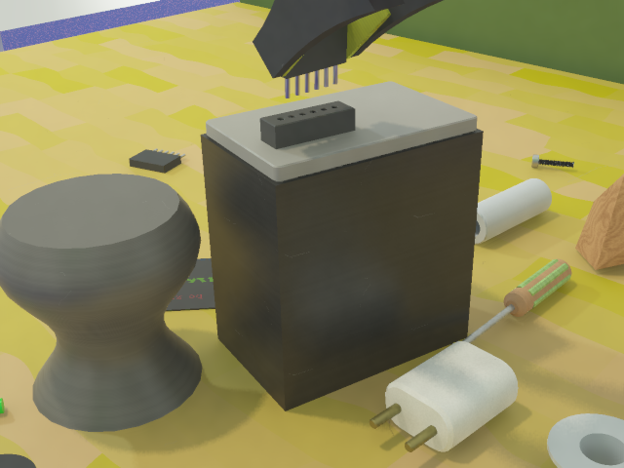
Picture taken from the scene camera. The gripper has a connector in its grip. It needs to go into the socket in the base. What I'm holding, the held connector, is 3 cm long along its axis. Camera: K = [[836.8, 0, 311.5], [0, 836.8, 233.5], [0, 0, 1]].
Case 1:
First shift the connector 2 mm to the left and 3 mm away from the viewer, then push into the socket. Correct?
No. Twist the connector 11° clockwise, as seen from its upper end. Then make that move, and push it straight in.
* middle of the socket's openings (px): (308, 112)
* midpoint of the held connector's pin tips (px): (311, 90)
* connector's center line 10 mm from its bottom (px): (312, 65)
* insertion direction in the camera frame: [0.02, 0.89, 0.46]
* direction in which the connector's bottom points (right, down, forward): [-0.01, 0.88, 0.48]
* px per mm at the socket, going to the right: 2.5
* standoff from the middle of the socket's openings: 10 mm
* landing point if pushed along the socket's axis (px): (312, 114)
